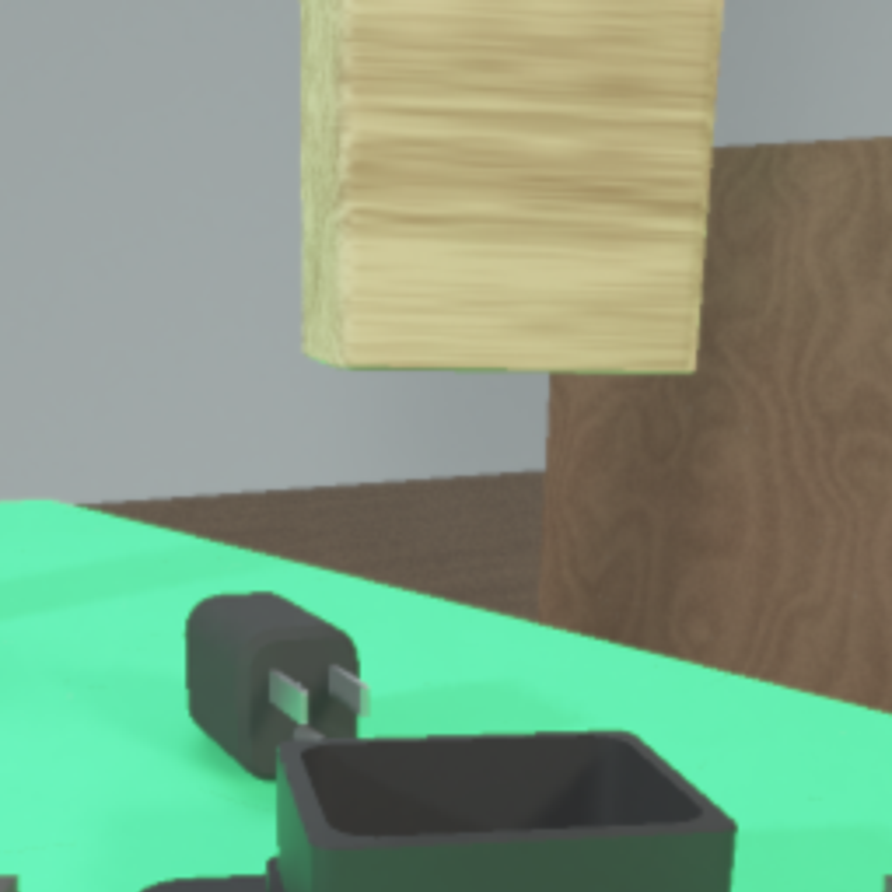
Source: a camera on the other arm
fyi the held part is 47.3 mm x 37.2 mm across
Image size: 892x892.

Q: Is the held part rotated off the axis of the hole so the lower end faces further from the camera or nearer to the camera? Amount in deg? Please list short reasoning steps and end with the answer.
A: If it were straight, the held part would be seen about 87° from end-on
It's seen about 87° from end-on
Its back end leans 87 - 87 = 0°
=> 0 deg
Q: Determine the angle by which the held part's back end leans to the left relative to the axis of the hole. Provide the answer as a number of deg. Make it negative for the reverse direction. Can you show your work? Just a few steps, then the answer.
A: Lower end at (489, 364)
30 mm back along its center line: (497, 122)
If it were straight, that would be at (497, 122)
The difference has a component of 0.7 px to the left
At about 7.73 px/mm, that's 0.7 / 7.73 = 0.1 mm
Its back end leans asin(0.1 / 30) = 0° that way
=> 0
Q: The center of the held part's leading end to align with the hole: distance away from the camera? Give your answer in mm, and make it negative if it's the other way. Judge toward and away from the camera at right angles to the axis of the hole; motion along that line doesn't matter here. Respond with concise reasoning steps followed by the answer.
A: Lower end at (489, 364), hole at (492, 780)
Gap along the axis ≈ 59.1 mm
Pushed straight in, it lands at (475, 778)
Its miss has a component of 1.8 px further from the camera
Scale that way ≈ 2.05 px/mm
Offset = 1.8 / 2.05 = 0.9 mm
=> -0.9
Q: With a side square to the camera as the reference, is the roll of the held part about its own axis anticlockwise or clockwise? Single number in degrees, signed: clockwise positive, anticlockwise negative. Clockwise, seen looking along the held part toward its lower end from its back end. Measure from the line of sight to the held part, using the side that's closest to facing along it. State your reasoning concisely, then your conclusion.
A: Across its lower end, its midline runs from (320, 362) to (650, 367)
Square to the camera, that would run from (320, 360) to (659, 369)
So it's rolled about 13° anticlockwise
=> -13
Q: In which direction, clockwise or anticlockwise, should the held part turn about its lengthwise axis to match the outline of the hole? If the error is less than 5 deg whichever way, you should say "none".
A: none
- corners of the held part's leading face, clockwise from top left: (304, 355), (611, 360), (696, 375), (339, 370)
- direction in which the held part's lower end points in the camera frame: [-0.02, 0.94, 0.35]
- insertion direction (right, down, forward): [-0.03, 0.94, 0.34]
